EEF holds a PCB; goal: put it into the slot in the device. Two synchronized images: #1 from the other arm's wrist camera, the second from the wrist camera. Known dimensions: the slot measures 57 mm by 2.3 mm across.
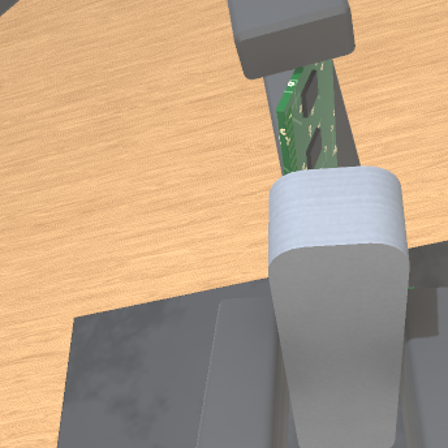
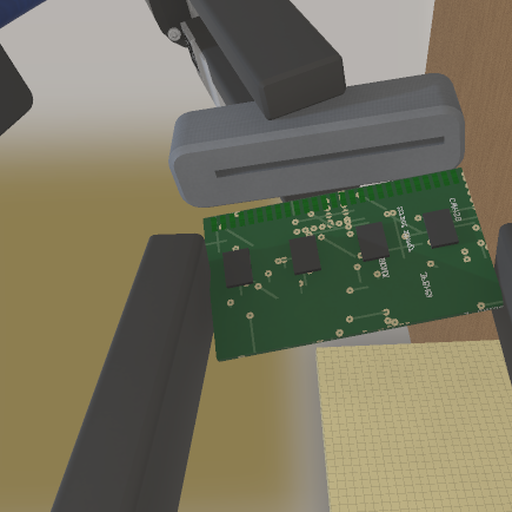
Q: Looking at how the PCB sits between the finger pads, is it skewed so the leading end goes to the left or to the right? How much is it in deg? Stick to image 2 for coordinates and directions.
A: left, 9 deg

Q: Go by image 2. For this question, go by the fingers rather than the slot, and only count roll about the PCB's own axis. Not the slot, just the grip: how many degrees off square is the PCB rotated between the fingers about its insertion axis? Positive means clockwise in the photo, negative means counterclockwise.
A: -3°

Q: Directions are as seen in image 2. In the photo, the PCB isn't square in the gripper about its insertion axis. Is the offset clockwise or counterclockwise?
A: Counterclockwise

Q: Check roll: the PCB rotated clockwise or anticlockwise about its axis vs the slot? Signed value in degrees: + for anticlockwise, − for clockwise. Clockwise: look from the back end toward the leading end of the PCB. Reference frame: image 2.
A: -1

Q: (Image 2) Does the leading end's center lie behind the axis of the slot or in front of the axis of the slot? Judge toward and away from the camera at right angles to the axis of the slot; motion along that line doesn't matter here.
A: in front

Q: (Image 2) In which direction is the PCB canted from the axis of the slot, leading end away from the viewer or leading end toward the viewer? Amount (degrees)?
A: toward, 16 deg

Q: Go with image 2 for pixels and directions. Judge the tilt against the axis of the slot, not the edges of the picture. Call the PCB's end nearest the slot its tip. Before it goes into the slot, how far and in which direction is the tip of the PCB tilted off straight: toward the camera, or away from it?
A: 16° toward the camera
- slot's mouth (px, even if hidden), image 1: [333, 309]
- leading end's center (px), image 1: [292, 221]
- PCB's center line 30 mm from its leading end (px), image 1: [329, 131]
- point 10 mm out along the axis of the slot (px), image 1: [331, 268]
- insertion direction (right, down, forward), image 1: [-0.01, 0.86, -0.51]
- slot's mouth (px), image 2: [328, 157]
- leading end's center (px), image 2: [331, 194]
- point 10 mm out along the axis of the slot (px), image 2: [330, 183]
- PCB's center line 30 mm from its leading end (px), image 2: [357, 321]
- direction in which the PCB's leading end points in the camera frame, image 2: [-0.16, -0.87, 0.47]
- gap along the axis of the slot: 23.2 mm
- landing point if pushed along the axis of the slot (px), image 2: [326, 131]
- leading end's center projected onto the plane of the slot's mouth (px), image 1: [293, 313]

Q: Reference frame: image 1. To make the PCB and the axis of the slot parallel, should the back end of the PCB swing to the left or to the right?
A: left

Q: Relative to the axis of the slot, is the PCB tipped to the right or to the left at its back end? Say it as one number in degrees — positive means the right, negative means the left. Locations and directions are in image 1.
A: 17
